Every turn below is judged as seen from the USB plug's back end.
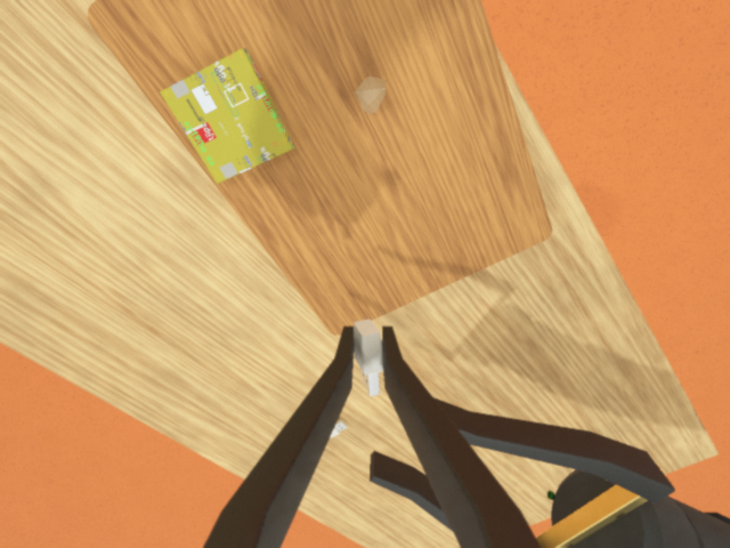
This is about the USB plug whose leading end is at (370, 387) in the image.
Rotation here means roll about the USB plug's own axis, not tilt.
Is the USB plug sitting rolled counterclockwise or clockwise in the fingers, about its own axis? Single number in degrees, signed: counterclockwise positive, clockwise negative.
17

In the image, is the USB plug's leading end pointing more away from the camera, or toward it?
away
